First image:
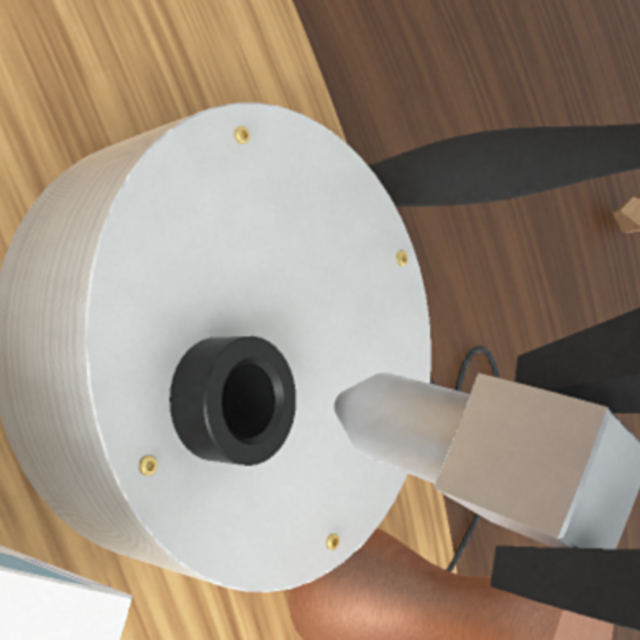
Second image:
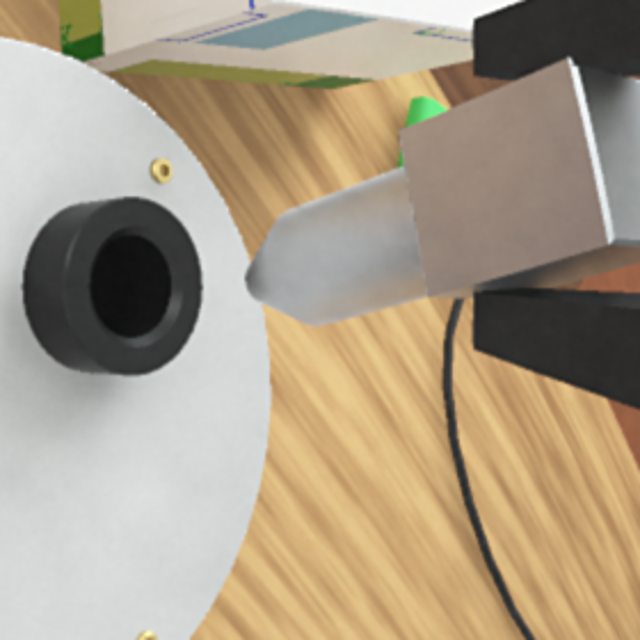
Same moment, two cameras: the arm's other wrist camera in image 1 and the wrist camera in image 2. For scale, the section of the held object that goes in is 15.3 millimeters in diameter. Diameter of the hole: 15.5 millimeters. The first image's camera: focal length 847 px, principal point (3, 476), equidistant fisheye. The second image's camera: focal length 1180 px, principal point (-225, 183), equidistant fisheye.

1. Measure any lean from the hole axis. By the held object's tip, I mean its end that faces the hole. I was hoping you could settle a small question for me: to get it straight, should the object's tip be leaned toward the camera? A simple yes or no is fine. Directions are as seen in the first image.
Yes
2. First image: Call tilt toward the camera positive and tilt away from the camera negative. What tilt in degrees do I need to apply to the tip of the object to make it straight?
+6°
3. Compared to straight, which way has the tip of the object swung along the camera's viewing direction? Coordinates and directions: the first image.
Away from the camera
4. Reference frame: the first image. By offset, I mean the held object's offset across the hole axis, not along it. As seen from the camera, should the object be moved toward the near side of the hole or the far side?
far
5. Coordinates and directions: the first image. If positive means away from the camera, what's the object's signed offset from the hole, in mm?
-1.0 mm
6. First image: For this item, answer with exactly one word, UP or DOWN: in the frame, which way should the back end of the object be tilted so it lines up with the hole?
UP
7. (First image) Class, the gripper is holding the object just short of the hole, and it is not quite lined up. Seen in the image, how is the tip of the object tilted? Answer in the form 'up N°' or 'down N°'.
up 10°
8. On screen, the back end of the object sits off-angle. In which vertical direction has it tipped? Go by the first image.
Down
